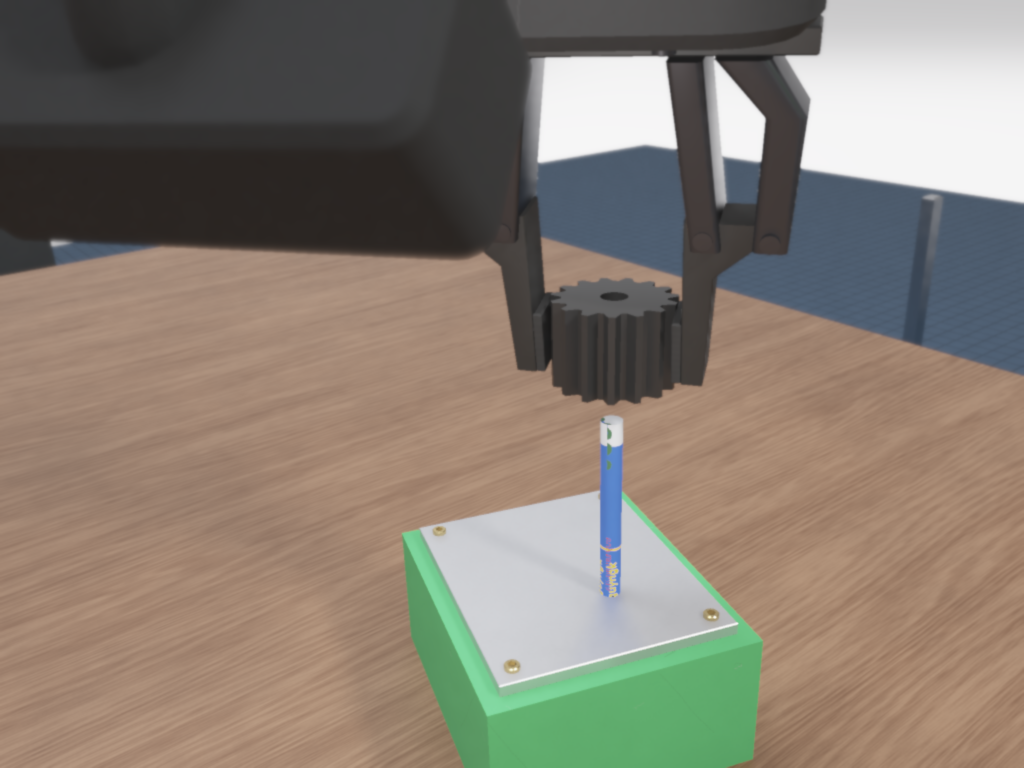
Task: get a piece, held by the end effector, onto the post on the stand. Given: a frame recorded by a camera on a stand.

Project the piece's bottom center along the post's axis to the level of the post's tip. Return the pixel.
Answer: [612, 421]
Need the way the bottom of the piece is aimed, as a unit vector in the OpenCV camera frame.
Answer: [0.03, 0.92, 0.39]
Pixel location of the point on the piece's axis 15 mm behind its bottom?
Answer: [613, 327]
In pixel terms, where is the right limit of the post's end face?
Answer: [623, 420]
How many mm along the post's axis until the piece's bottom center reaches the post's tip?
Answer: 12 mm
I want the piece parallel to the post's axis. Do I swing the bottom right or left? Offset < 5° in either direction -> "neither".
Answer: neither
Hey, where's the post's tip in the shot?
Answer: [611, 420]
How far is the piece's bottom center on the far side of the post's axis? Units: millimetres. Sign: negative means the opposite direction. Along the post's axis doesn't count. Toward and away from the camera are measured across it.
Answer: -1
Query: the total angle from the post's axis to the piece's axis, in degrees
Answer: 0
